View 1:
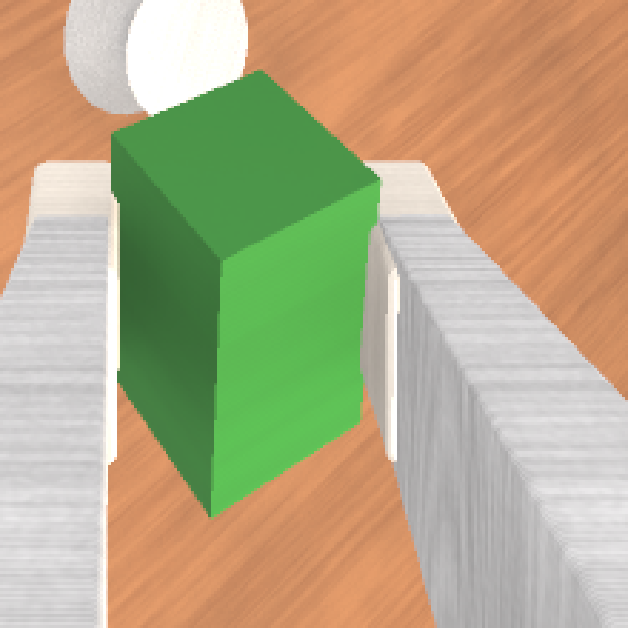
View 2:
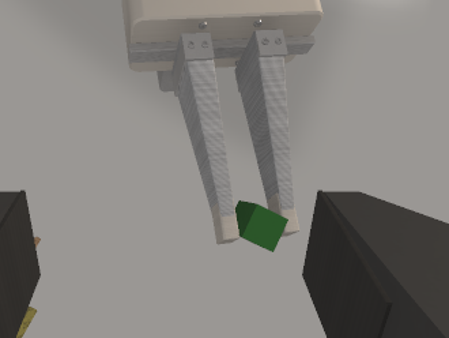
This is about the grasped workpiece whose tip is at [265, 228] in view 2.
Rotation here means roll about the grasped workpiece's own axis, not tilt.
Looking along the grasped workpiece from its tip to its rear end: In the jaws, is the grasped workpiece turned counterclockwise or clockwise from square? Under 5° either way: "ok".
clockwise
